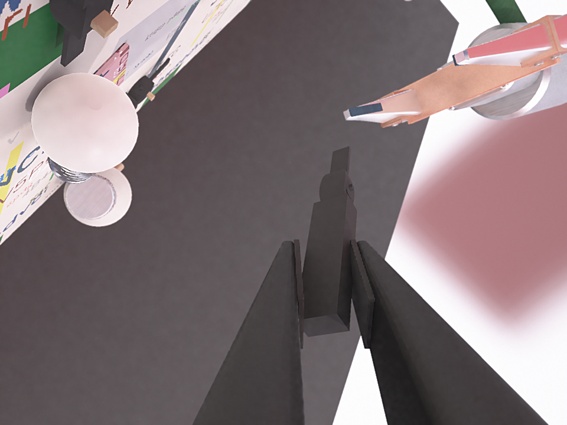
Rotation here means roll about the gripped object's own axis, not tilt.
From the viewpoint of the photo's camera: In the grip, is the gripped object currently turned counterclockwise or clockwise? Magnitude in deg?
29° counterclockwise
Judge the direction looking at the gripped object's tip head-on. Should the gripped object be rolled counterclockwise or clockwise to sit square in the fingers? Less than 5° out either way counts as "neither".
counterclockwise
